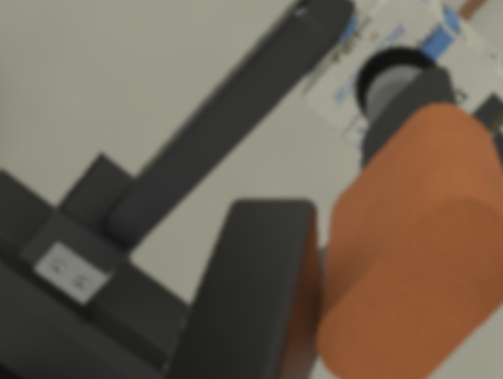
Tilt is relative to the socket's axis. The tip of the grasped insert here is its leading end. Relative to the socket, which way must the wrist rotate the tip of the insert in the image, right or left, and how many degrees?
Right, 2 degrees
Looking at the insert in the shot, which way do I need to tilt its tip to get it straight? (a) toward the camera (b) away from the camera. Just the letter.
a
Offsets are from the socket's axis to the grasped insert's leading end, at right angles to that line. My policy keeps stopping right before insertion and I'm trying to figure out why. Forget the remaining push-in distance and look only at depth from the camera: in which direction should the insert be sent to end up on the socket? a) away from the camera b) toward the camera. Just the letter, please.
b
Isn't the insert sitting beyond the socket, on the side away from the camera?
Yes
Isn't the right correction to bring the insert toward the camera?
Yes
